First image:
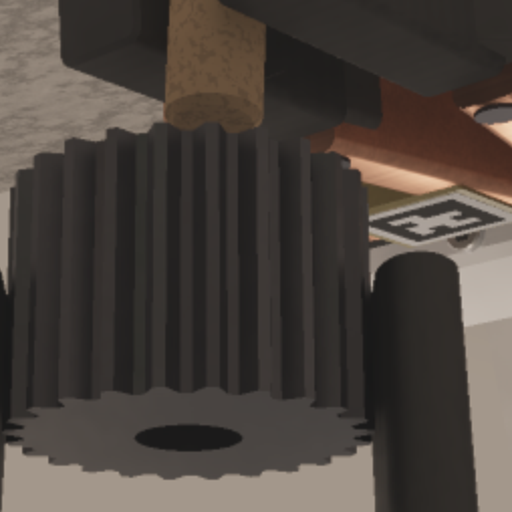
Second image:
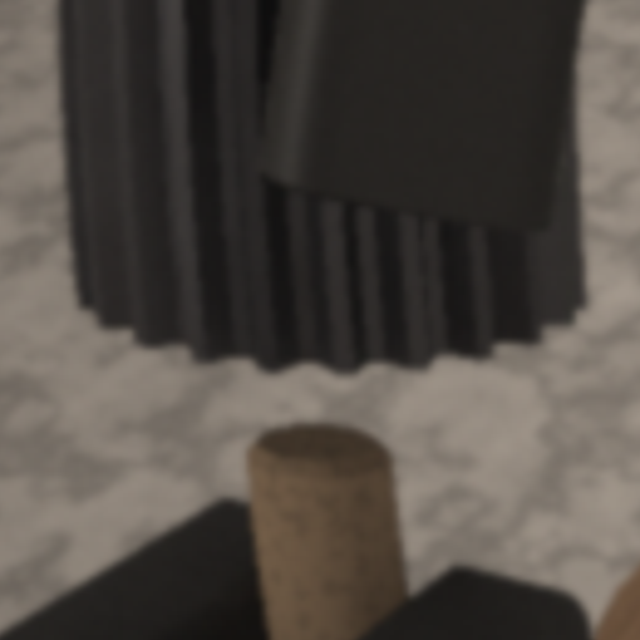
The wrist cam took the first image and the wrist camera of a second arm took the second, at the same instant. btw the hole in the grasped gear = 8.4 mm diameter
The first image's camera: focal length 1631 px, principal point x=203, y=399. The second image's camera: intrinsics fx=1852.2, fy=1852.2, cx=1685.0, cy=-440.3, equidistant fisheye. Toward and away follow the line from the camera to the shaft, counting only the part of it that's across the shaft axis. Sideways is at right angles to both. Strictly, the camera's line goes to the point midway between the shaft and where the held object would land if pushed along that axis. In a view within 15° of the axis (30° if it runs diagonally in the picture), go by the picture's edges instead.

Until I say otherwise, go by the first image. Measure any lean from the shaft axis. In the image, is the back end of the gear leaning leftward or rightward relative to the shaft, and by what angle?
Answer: Rightward, 2.3°
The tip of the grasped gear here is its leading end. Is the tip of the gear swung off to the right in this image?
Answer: No.
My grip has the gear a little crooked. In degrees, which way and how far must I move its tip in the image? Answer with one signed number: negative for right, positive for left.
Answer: -2.3°
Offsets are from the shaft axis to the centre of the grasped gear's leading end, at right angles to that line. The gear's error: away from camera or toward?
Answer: Toward the camera.
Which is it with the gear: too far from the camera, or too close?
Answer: Too close to the camera, 2 mm.
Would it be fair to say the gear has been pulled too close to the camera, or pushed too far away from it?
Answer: pulled
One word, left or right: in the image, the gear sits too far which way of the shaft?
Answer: left
